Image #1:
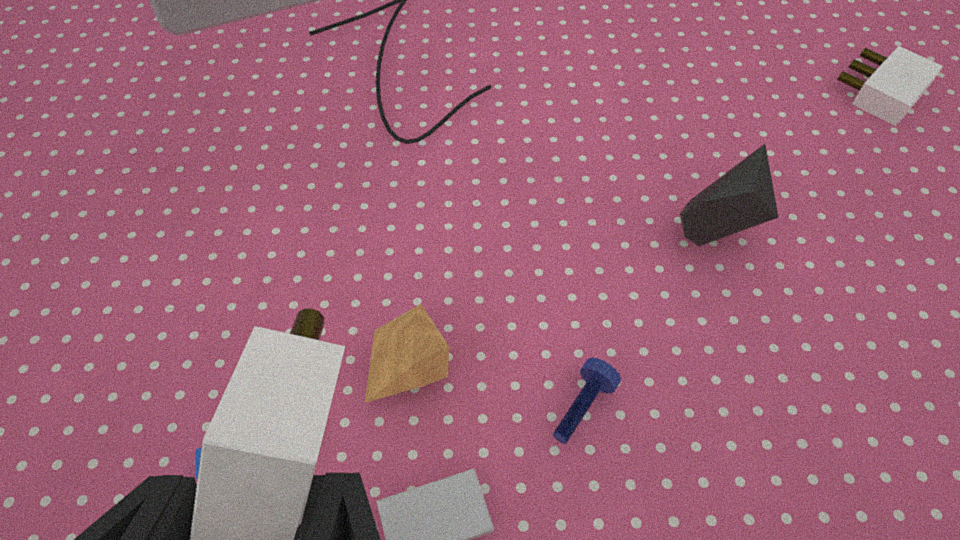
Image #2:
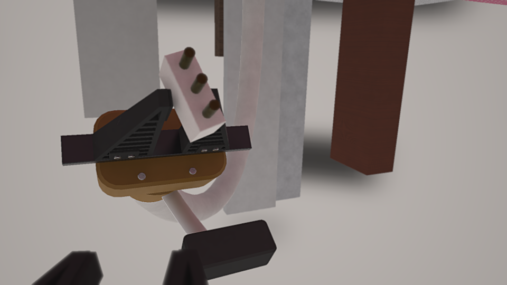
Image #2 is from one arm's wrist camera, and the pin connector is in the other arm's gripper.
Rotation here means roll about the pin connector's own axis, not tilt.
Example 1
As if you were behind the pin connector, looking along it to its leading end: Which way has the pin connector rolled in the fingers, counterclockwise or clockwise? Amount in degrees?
18.4° clockwise
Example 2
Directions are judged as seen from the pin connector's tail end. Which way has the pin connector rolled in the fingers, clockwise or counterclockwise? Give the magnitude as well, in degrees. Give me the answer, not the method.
18.4° clockwise
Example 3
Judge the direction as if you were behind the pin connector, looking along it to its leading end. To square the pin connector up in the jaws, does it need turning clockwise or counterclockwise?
counterclockwise
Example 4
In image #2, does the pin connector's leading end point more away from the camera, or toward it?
toward
